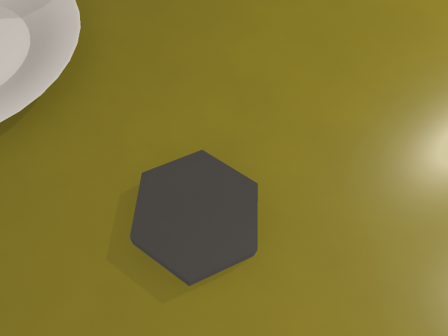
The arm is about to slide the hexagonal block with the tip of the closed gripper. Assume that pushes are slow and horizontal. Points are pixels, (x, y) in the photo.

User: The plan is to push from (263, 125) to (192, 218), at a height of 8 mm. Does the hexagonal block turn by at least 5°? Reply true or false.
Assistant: false
